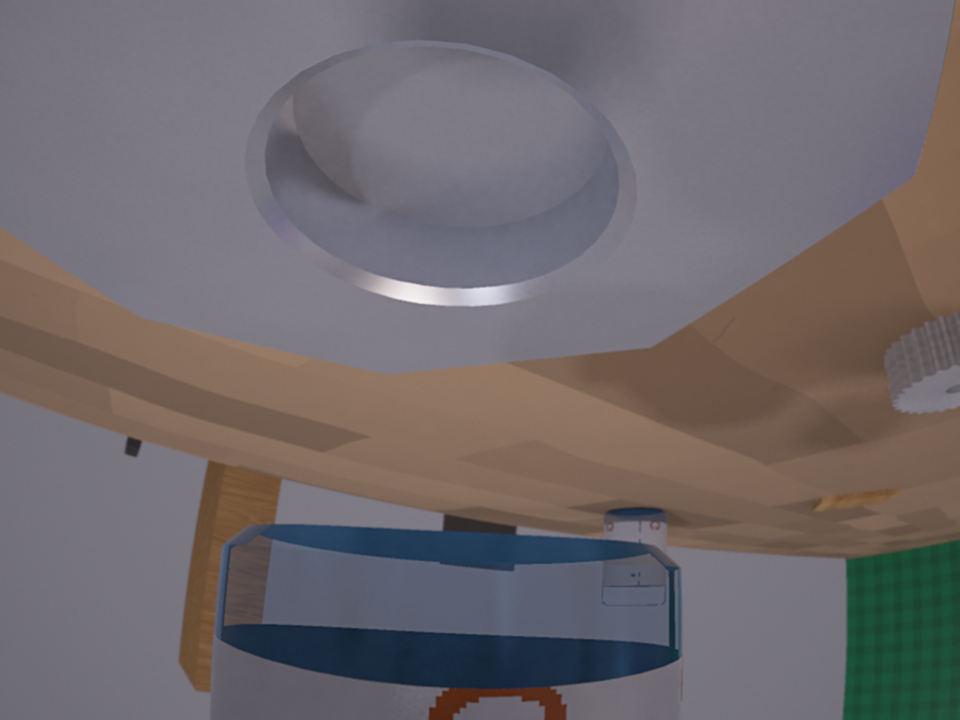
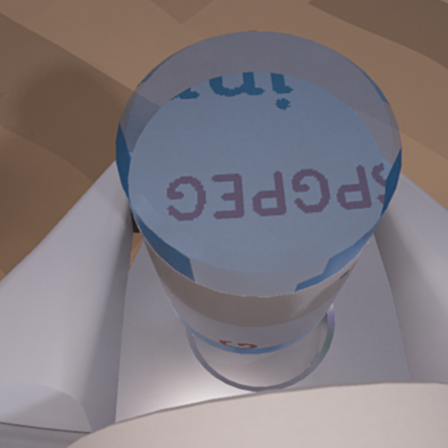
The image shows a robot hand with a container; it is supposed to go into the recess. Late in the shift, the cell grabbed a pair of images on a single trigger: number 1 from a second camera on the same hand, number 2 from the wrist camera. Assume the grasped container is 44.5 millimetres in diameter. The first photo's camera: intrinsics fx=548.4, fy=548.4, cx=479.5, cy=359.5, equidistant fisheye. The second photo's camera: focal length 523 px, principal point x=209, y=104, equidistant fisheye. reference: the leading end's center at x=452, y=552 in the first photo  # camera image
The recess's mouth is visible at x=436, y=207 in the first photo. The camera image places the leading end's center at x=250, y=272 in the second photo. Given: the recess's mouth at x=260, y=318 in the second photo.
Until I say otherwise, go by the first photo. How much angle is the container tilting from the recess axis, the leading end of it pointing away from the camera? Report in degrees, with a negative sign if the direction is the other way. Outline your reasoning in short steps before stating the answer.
If it were straight, the container would be seen about 86° from end-on
It's seen about 86° from end-on
Its tail end leans 86 - 86 = 0°
Final answer: 0
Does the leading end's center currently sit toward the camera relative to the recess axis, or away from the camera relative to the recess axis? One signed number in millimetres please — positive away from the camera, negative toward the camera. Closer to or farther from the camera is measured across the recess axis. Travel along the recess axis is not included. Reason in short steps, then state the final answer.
The first photo: leading end at x=452, y=552, recess at x=436, y=207
The second photo: leading end at x=250, y=272, recess at x=260, y=318
Let g be the gap along the axis, d the offset away from the first photo's camera, and s the offset to the right in the first photo
s ≈ 6.0 mm
In the first photo it looks 32.4 mm out along the axis: 0.77 g + 0.63 d - 0.04 s = 32.4
In the second photo it looks 10.8 mm out along the axis: 0.26 g + 0.93 d - 0.26 s = 10.8
Solving: g = 40.9 mm, d = 1.9 mm
Final answer: 1.9
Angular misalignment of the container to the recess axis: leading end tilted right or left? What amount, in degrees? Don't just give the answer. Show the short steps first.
Leading end at x=452, y=552
10 mm back along its center line: x=447, y=650
If it were straight, that would be at x=443, y=650
The difference has a component of 3.9 px right
At about 10.22 px/mm, that's 3.9 / 10.22 = 0.4 mm
Its tail end leans asin(0.4 / 10) = 2° that way, so its leading end points left
Final answer: left, 2°
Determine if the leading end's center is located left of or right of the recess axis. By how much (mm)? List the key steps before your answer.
Leading end at x=452, y=552, recess at x=436, y=207
Gap along the axis ≈ 40.5 mm
Pushed straight in, it lands at x=481, y=223
Its miss has a component of 47.1 px right
Scale that way ≈ 7.88 px/mm
Offset = 47.1 / 7.88 = 6.0 mm
Final answer: right, 6.0 mm
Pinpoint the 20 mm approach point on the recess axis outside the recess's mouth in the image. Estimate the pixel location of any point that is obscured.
x=414, y=351
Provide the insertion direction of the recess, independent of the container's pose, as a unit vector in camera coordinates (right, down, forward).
[0.07, -0.91, 0.41]
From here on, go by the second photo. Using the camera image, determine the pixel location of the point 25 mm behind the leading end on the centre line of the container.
x=253, y=234
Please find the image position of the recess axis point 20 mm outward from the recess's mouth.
x=266, y=302
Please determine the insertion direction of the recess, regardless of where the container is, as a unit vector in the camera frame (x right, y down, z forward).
[0.01, 0.61, 0.79]
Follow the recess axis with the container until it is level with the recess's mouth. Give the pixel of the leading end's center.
x=243, y=311
